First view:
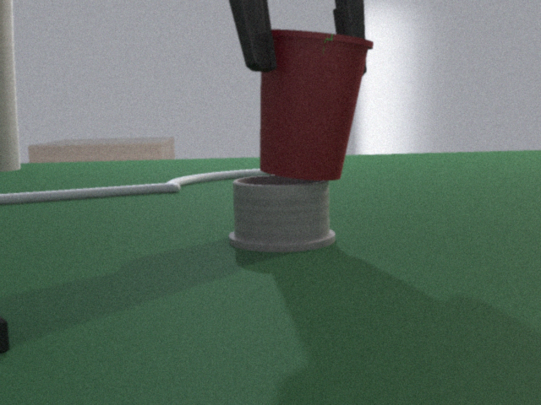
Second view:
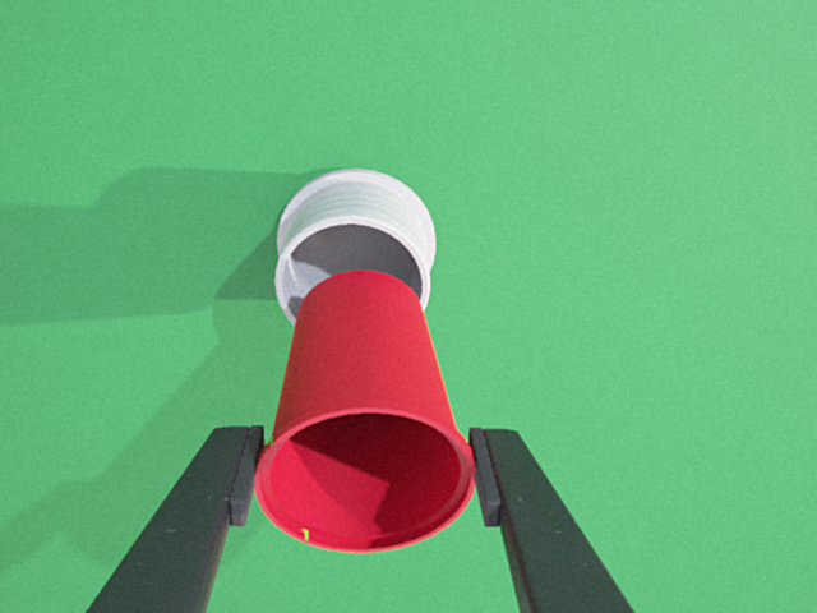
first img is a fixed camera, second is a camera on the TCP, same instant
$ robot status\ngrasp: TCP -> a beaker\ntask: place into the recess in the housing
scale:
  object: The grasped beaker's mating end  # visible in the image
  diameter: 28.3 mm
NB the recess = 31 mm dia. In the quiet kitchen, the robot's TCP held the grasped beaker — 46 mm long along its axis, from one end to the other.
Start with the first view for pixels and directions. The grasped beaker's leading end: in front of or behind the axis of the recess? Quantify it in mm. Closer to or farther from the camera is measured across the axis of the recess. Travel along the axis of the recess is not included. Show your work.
The first view: tip at (300, 173), recess at (280, 179)
The second view: tip at (360, 322), recess at (352, 287)
Let g be the gap along the axis, d the offset away from the first view's camera, and s the offset to the right in the first view
s ≈ 6.8 mm
In the first view it looks 2.1 mm out along the axis: 0.99 g + 0.11 d = 2.1
In the second view it looks 7.5 mm out along the axis: 0.5 g - 0.64 d + 0.58 s = 7.5
Solving: g = 2.5 mm, d = -3.6 mm
Answer: In front, 3.6 mm
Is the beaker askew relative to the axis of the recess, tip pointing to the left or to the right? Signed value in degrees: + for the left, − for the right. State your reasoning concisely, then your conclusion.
Tip at (300, 173)
30 mm back along its center line: (309, 86)
If it were straight, that would be at (298, 86)
The difference has a component of 10.9 px to the right
At about 2.94 px/mm, that's 10.9 / 2.94 = 3.7 mm
Its back end leans asin(3.7 / 30) = 7° that way, so its tip points to the left
Answer: 7
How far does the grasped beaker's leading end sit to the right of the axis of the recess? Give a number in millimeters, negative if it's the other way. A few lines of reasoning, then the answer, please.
Tip at (300, 173), recess at (280, 179)
Gap along the axis ≈ 2.5 mm
Pushed straight in, it lands at (300, 180)
Its miss has a component of 19.3 px to the right
Scale that way ≈ 2.84 px/mm
Offset = 19.3 / 2.84 = 6.8 mm
Answer: 6.8
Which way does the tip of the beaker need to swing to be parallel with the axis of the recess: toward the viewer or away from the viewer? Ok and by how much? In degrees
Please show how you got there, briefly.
If it were straight, the beaker would be seen about 84° from end-on
It's seen about 83° from end-on
Its back end leans 84 - 83 = 1° toward the viewer, so its tip points away from the viewer
Answer: Toward, 1°
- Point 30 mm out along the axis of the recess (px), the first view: (279, 94)
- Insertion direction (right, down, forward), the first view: [0.02, 0.99, 0.15]
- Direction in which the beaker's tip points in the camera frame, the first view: [-0.10, 0.98, 0.18]
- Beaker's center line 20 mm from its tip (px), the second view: (362, 384)
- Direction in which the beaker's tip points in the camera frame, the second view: [-0.07, -0.62, 0.78]
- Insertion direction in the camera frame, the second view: [-0.01, -0.53, 0.85]
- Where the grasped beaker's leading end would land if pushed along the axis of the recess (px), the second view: (361, 316)
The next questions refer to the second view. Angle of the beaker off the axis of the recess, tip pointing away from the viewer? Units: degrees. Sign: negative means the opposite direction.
-6
